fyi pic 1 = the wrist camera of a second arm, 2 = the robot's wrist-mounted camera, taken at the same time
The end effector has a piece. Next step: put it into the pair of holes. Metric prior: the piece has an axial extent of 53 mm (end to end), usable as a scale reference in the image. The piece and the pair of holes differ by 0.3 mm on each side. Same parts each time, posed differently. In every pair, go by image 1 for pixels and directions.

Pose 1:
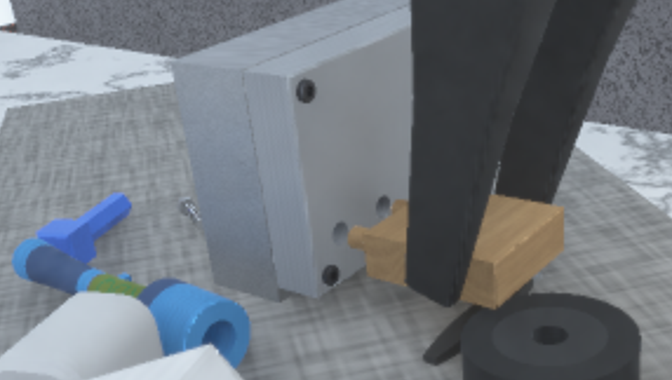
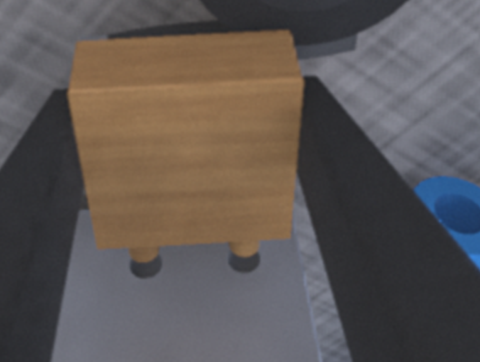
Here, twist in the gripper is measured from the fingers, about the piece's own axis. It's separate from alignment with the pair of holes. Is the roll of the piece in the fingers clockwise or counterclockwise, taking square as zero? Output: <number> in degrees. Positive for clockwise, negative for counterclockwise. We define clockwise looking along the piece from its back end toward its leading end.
0.0
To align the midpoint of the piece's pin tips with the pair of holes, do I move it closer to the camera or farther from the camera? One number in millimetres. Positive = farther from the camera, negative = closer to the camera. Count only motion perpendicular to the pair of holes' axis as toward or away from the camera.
0.0
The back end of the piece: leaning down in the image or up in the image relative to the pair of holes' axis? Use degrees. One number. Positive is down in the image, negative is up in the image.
0.0
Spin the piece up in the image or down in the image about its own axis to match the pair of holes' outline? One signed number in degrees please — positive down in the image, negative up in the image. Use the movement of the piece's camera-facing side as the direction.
0.0
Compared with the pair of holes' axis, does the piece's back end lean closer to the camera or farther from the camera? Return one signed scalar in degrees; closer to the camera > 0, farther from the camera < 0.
0.0
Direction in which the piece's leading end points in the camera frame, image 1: [-0.80, -0.21, 0.56]

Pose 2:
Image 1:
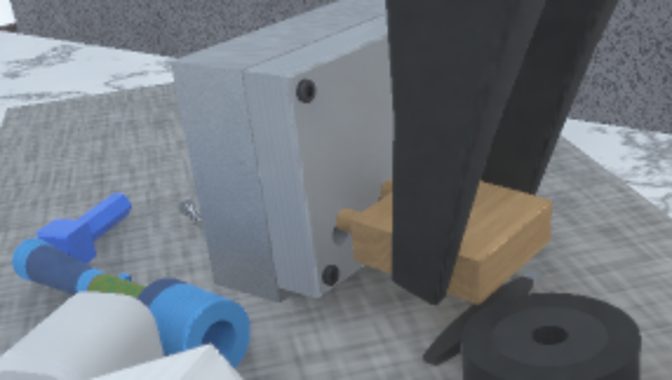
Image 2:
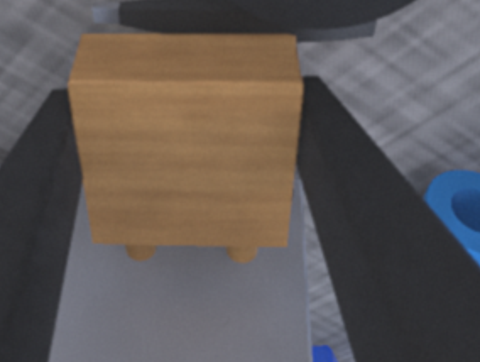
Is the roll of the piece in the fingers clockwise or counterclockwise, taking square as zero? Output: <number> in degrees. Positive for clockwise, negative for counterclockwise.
4.2
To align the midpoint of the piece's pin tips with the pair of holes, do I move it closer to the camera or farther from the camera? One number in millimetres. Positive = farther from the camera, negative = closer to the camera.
1.6
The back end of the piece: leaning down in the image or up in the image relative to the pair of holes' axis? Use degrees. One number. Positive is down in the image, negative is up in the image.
4.7
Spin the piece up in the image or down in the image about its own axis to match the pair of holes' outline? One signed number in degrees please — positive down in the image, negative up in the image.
-2.8
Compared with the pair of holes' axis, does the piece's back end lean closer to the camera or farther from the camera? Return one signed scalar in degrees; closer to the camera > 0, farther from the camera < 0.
-1.6
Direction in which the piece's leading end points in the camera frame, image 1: [-0.80, -0.29, 0.53]
